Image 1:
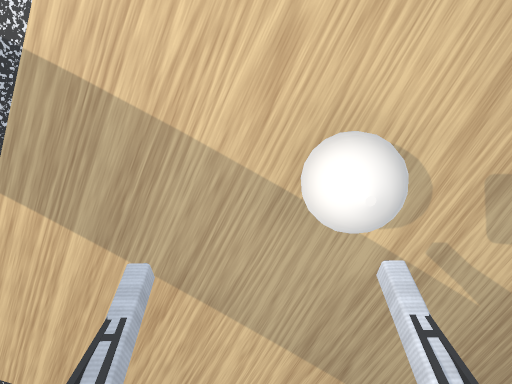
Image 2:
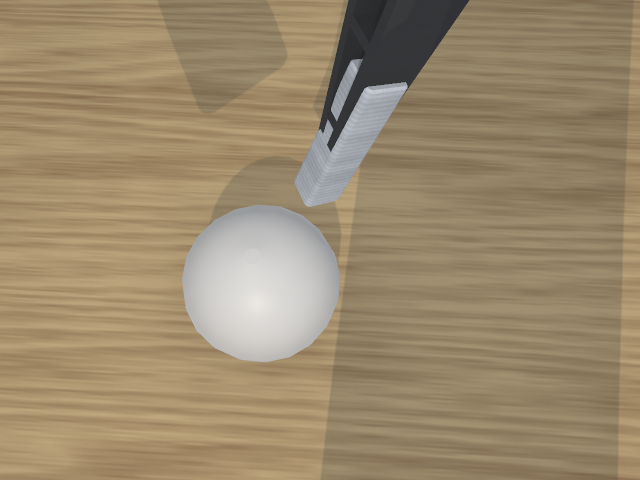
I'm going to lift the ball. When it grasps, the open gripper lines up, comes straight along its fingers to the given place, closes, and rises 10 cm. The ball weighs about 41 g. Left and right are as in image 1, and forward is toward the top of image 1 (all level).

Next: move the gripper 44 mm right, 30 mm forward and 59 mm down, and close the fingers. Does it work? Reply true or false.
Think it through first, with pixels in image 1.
Open fingertips: (261, 161) and (422, 159)
Their height above the table: 8 mm
Way in: clear.
The fingers overlap it by 45 mm from their tips.
Width at the pads: 50 mm
Once gripped, the pads press on it head-on.
Weight: about 41 g
Center of mass: (351, 182)
The pads can hold that.
Answer: true

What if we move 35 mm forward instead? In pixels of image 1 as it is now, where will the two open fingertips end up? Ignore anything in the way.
(141, 186) and (392, 183)

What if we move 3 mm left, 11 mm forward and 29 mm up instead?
(105, 299) and (414, 295)

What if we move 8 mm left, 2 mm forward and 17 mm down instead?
(146, 244) and (345, 241)

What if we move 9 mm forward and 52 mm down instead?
(182, 200) and (343, 199)
